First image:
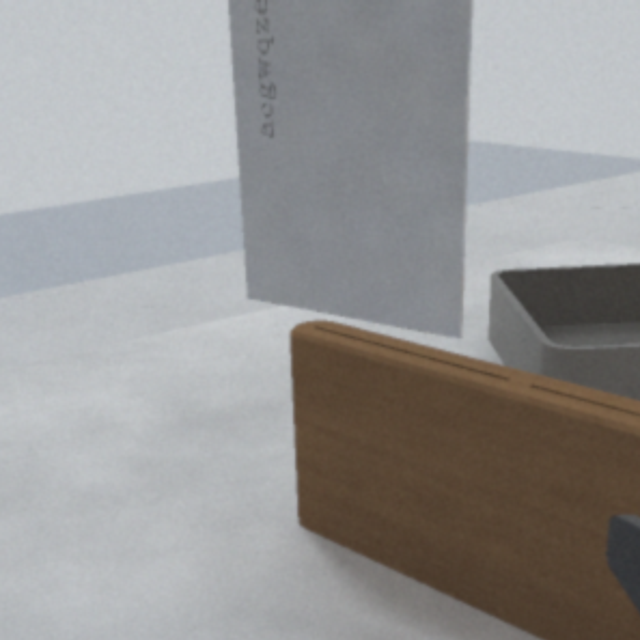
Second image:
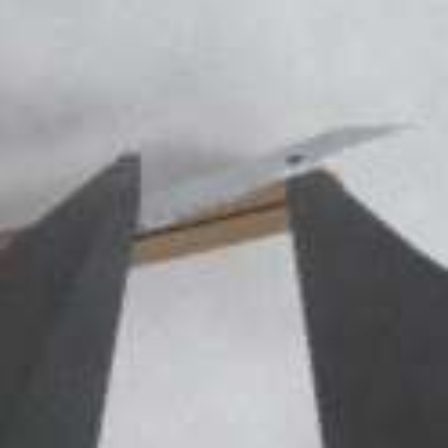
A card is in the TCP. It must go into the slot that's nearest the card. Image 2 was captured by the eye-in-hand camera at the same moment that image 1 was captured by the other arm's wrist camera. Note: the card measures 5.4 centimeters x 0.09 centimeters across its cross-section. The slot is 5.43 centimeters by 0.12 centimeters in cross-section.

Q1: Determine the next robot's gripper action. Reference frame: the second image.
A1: Twist the card 7° clockwise, as seen from its back end. Shift the card 3.2 mm to the left and 11.7 mm toward the bottom of the picture. Then slide it straight in.

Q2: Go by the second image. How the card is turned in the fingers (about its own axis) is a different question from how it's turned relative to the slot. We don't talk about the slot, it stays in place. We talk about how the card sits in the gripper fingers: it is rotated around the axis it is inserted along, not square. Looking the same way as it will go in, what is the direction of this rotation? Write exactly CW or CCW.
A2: CCW
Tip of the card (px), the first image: [346, 317]
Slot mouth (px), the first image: [403, 351]
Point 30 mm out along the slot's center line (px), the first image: [404, 202]
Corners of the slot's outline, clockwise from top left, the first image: [315, 328], [319, 327], [507, 377], [503, 379]
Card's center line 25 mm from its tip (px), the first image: [343, 188]
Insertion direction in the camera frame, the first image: [0.04, 0.89, 0.45]
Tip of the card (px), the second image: [221, 172]
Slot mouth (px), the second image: [207, 221]
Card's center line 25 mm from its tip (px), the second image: [222, 177]
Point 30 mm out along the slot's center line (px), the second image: [206, 235]
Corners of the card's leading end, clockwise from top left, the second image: [112, 210], [329, 130], [330, 133], [113, 213]
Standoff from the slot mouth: 8.5 mm
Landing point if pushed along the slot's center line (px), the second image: [221, 170]
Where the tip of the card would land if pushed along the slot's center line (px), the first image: [347, 357]

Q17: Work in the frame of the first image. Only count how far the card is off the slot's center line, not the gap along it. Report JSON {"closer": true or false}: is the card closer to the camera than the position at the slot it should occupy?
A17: {"closer": true}
